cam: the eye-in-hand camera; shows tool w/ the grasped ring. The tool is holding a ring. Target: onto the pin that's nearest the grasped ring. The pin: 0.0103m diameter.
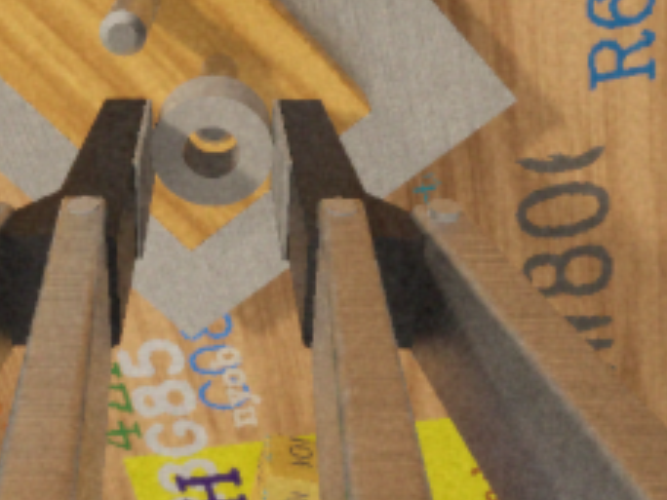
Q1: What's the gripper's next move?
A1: It's lined up and straight, so slide it straight on.
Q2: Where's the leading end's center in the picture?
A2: [214, 128]
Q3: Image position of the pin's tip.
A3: [214, 127]
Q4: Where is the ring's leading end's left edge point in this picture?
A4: [156, 122]
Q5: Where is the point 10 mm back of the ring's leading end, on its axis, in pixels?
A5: [212, 148]
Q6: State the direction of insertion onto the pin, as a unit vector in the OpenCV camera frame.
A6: [0.05, -0.38, 0.92]
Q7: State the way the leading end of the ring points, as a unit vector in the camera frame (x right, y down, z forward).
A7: [0.05, -0.38, 0.92]
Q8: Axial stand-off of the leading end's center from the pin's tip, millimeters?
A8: 0.5 mm
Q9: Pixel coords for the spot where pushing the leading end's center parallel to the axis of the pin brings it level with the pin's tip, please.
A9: [214, 127]
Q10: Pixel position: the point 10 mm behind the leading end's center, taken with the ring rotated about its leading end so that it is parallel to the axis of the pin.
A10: [212, 148]
